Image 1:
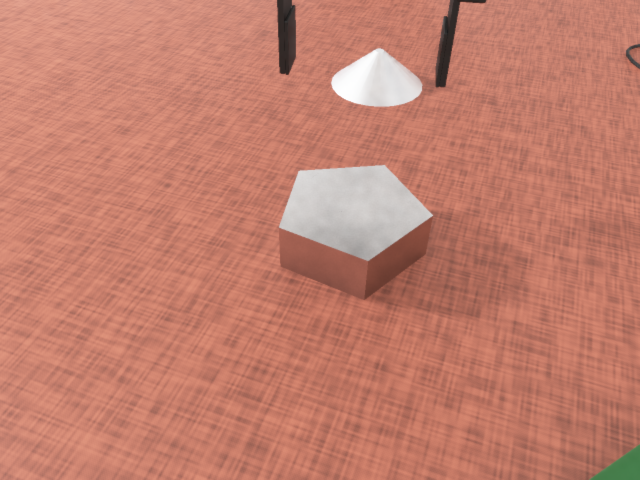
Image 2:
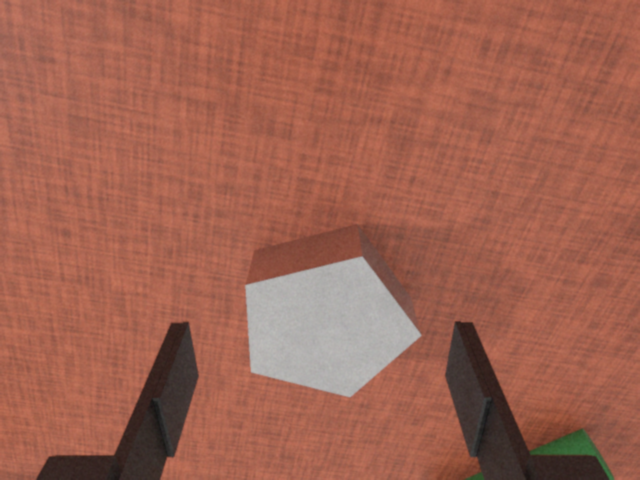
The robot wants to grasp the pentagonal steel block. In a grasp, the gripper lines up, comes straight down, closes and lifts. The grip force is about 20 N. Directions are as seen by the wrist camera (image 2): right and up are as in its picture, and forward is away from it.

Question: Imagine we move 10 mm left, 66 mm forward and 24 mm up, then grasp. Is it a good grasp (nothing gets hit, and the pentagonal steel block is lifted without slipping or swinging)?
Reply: No.

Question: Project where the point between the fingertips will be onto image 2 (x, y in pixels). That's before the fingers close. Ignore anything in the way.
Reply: [299, 260]

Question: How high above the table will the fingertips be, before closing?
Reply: 16 mm
